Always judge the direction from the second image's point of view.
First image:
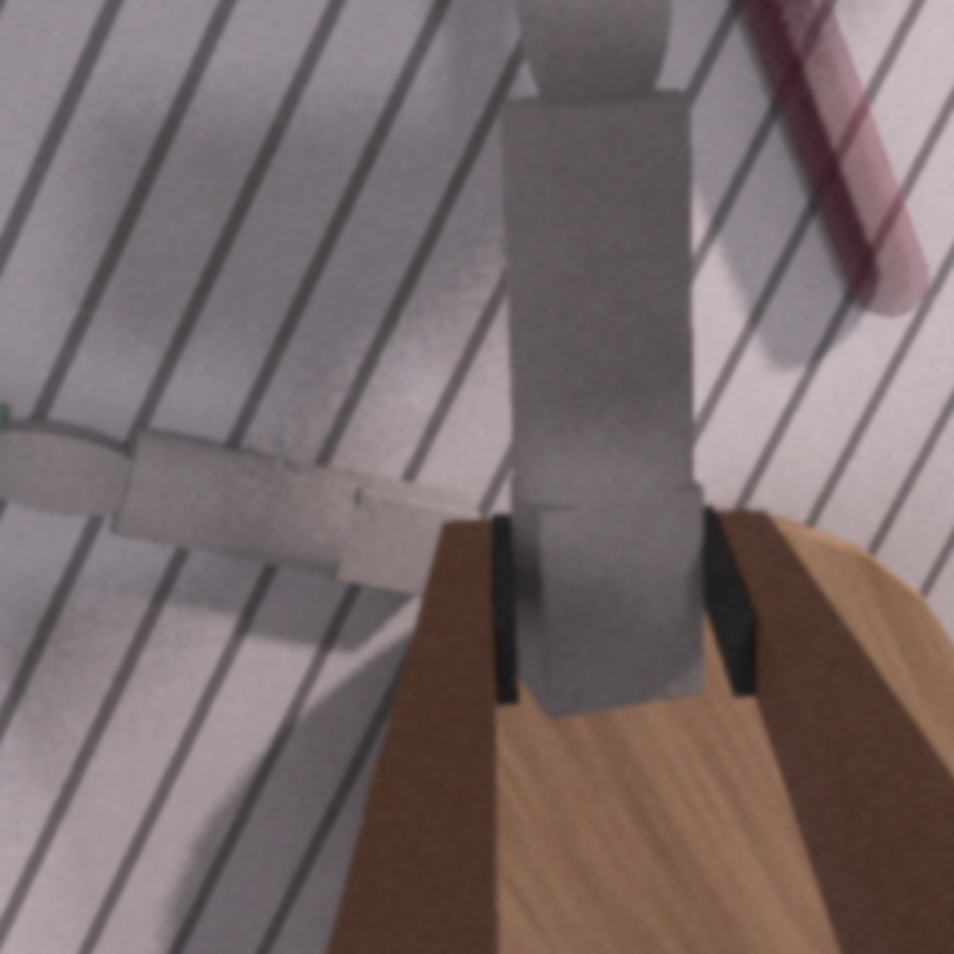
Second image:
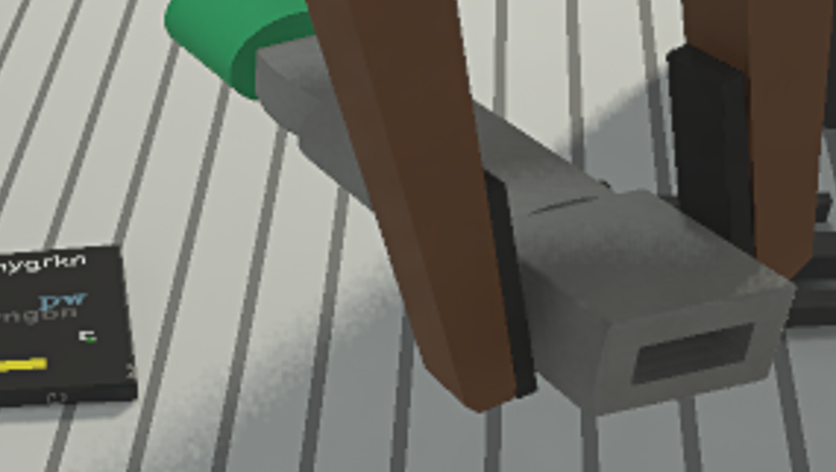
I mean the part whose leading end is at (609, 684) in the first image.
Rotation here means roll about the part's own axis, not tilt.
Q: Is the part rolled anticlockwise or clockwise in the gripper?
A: Clockwise
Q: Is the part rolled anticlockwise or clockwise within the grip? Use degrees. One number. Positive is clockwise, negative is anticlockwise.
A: 16
